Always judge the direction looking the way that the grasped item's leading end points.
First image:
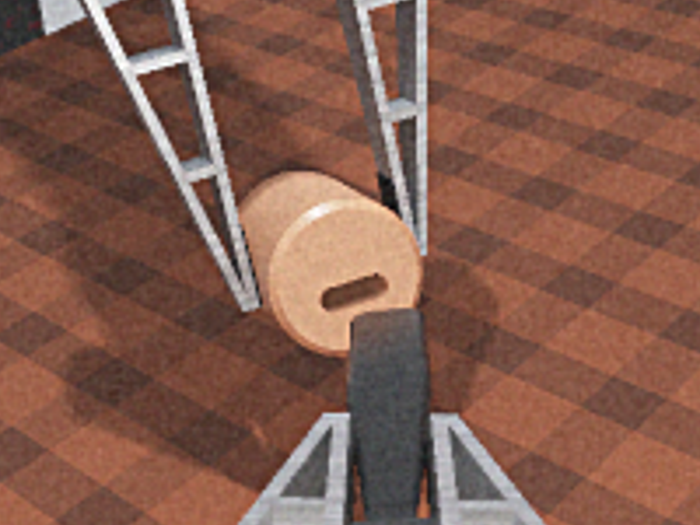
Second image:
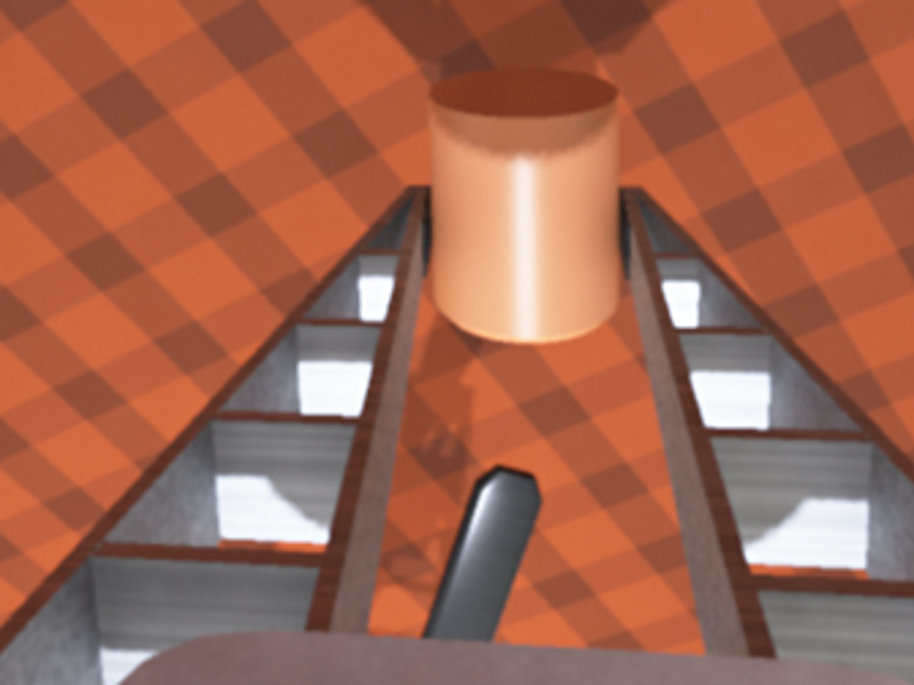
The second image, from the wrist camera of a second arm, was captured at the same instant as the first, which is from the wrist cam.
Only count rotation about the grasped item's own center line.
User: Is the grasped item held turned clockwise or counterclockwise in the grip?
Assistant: Counterclockwise
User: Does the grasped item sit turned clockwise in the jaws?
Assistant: No
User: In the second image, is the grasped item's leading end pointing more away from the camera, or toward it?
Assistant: Toward
